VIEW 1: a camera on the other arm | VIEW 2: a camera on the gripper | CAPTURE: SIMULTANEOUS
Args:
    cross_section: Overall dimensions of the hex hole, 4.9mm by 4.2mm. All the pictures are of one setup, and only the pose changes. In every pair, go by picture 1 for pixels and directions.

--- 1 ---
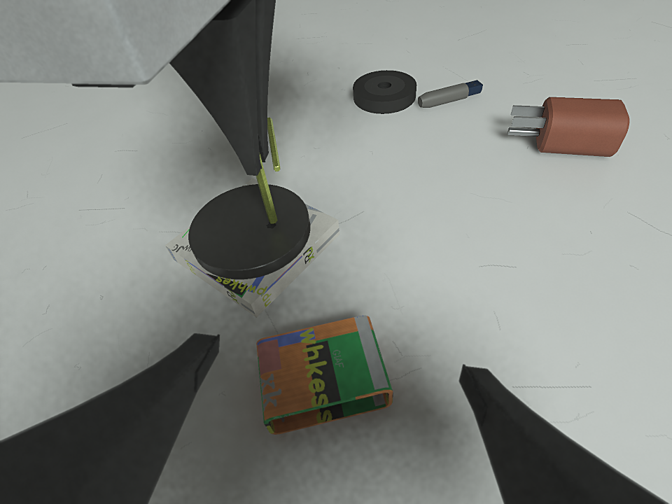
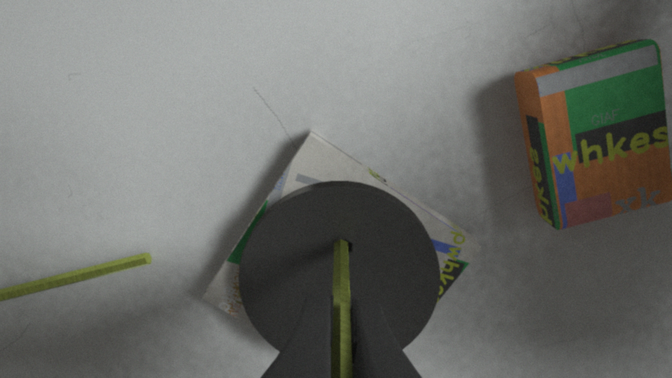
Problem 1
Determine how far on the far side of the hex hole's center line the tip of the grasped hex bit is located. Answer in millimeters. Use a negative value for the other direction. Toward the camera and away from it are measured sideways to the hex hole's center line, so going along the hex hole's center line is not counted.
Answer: 0.6
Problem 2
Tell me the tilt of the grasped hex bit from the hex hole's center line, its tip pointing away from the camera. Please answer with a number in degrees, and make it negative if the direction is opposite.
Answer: 0
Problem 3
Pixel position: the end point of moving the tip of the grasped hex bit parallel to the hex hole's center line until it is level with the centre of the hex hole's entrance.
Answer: (273, 223)

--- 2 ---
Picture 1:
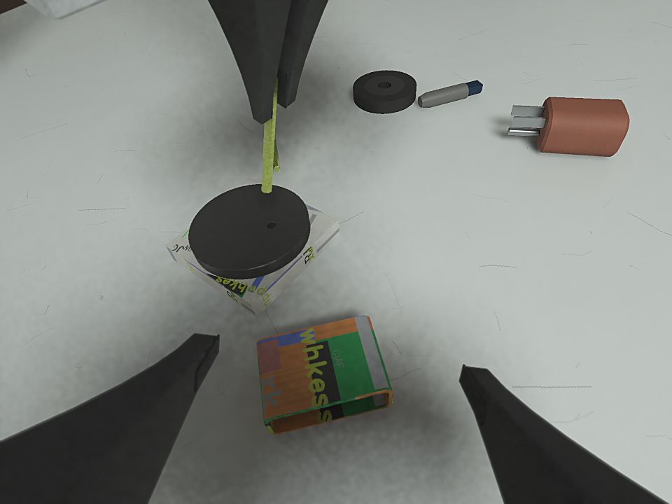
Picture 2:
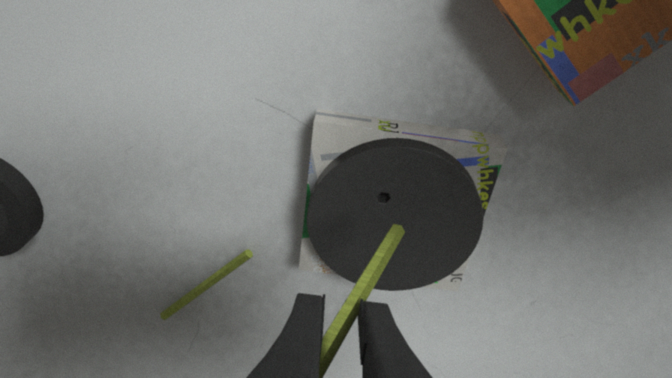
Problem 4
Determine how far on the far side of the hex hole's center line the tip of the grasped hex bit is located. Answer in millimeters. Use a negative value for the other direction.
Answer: -6.9
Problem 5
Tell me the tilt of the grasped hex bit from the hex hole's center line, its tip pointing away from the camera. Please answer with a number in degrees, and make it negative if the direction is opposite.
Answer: -12
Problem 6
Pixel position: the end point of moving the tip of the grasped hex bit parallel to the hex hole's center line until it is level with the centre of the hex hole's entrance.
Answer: (277, 232)

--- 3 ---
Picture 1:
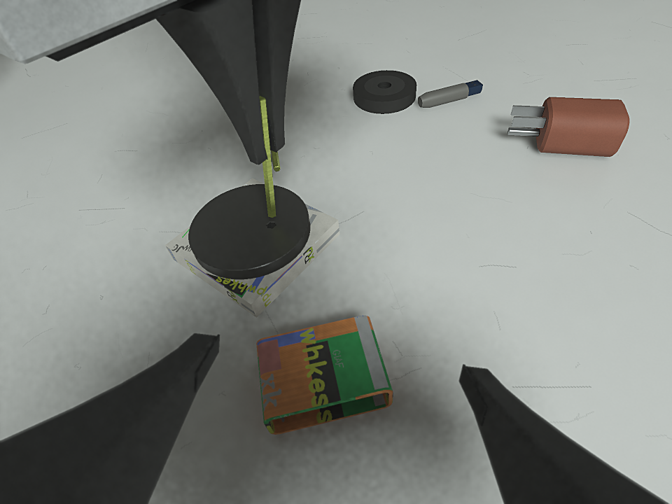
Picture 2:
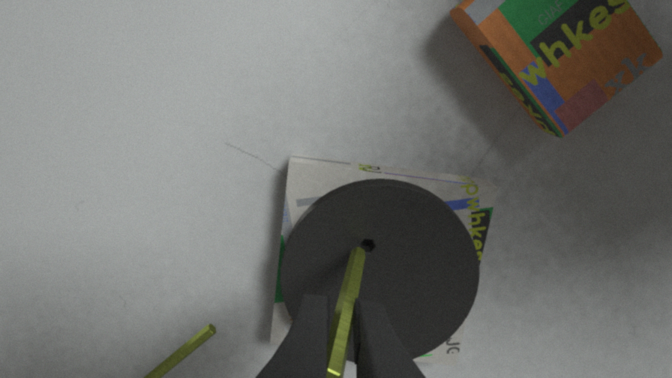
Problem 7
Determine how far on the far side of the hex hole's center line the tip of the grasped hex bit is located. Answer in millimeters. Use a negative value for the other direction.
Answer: 2.4
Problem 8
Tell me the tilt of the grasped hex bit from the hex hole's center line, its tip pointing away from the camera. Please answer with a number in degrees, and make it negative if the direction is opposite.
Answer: -2
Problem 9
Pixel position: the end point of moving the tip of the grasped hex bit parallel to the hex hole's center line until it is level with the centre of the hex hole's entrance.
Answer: (273, 220)

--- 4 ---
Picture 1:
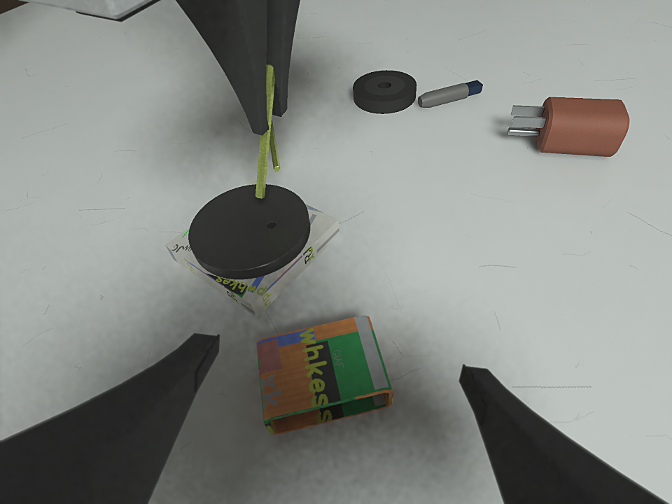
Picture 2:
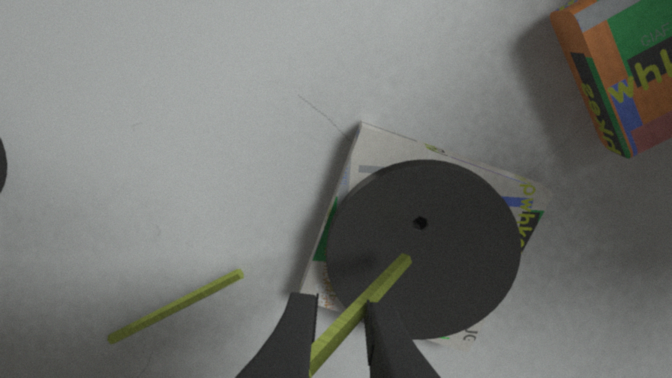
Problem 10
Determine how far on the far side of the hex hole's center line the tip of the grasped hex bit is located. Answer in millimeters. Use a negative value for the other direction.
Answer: 8.5
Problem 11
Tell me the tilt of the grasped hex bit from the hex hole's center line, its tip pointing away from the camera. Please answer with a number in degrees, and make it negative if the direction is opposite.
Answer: -16
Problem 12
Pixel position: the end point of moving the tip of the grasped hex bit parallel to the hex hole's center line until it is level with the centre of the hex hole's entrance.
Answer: (265, 215)

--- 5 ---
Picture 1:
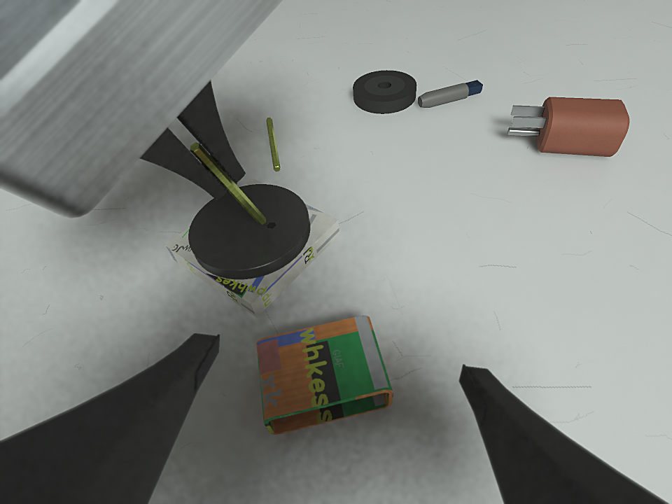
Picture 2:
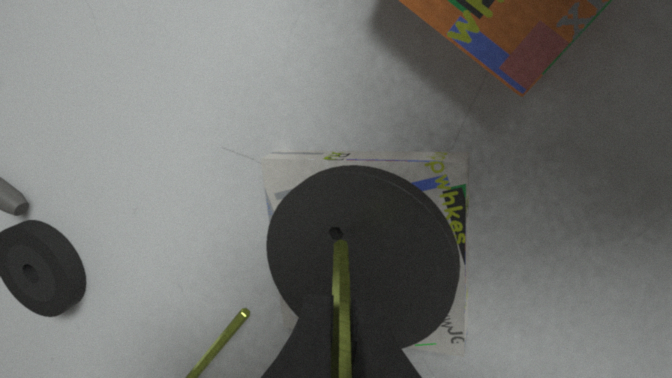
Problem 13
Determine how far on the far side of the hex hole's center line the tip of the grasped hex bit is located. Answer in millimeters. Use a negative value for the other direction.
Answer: -1.0
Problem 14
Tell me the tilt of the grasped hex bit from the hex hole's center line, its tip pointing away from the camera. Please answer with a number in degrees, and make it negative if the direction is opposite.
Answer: 14
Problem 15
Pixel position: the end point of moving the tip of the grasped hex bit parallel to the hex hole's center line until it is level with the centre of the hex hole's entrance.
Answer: (264, 228)

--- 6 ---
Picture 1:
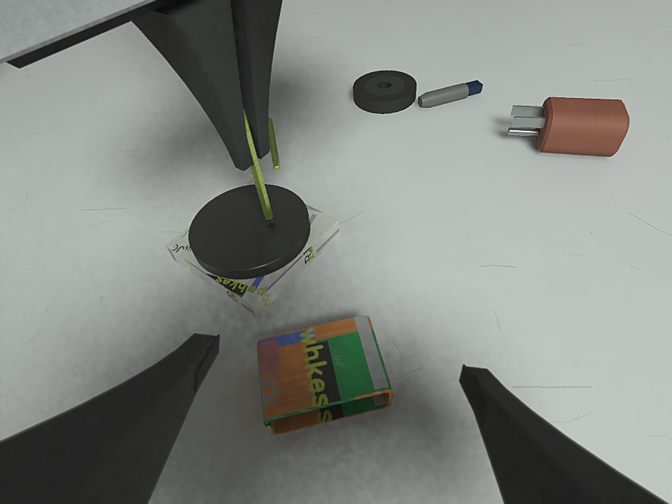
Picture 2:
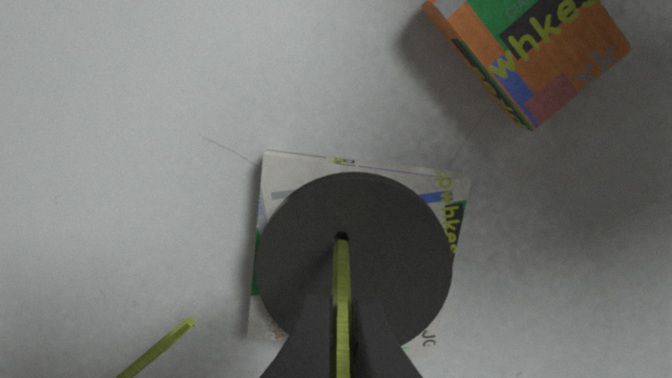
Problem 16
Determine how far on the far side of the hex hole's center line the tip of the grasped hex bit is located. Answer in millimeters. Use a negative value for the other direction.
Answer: 0.0
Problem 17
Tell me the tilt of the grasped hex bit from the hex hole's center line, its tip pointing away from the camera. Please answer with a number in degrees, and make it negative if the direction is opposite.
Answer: 0
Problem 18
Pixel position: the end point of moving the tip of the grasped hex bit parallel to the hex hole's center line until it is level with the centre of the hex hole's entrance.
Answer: (271, 224)
